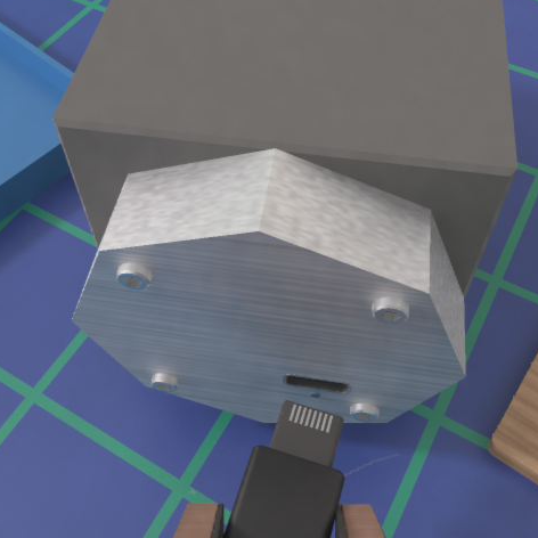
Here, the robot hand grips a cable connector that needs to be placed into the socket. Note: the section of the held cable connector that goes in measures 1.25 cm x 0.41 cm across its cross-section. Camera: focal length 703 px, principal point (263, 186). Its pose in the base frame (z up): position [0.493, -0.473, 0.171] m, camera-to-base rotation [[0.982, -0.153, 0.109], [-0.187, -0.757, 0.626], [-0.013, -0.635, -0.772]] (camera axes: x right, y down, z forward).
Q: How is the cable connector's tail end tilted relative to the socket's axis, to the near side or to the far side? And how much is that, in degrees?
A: 0°
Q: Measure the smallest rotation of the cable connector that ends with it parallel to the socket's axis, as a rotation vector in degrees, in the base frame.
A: [0, 0, 9]
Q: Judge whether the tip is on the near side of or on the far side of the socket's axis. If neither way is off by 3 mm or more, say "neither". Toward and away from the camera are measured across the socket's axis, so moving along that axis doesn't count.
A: neither
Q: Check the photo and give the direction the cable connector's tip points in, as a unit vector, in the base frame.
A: [0.48, 0.88, -0.01]
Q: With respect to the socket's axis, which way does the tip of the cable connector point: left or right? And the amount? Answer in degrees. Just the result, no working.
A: Right, 9°
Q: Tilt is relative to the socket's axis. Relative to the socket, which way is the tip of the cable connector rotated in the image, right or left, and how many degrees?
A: Right, 9 degrees
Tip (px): (313, 411)
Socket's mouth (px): (316, 383)
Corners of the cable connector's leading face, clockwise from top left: (284, 398), (344, 417), (343, 425), (283, 406)
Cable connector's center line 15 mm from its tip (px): (292, 485)
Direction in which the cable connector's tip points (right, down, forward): [0.31, -0.73, 0.61]
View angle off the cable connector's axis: 68°
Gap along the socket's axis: 6.0 mm
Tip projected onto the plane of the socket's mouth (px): (316, 384)
